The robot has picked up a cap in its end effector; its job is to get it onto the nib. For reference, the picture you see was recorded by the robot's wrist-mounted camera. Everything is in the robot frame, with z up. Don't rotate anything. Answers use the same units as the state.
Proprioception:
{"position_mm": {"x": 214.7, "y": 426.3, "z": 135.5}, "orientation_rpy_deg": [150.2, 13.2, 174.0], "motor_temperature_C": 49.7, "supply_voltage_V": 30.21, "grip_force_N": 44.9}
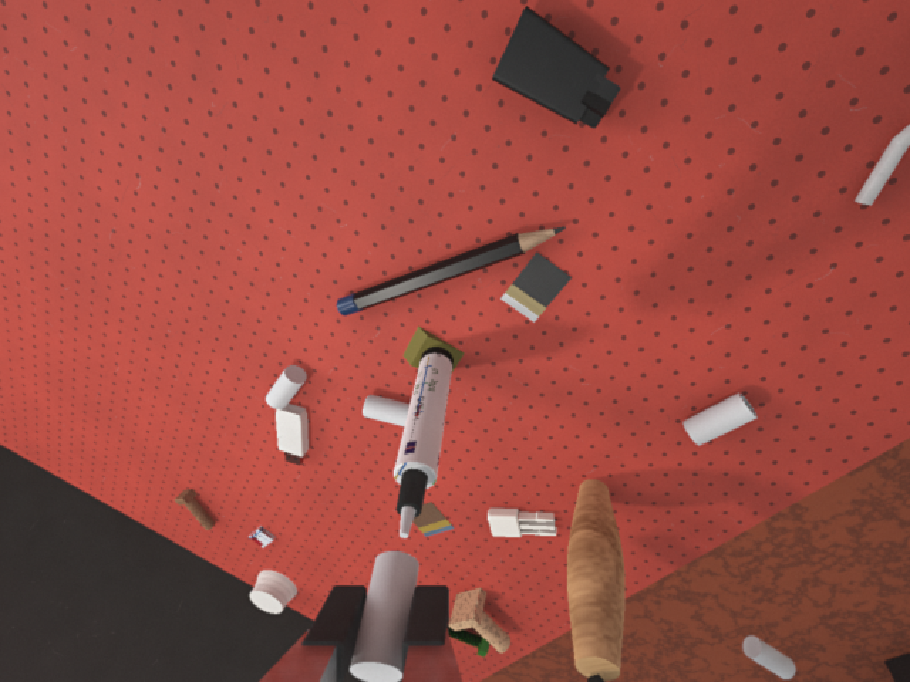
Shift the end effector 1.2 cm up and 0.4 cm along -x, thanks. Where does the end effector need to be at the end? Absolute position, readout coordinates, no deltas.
{"x": 210.7, "y": 426.3, "z": 147.5}
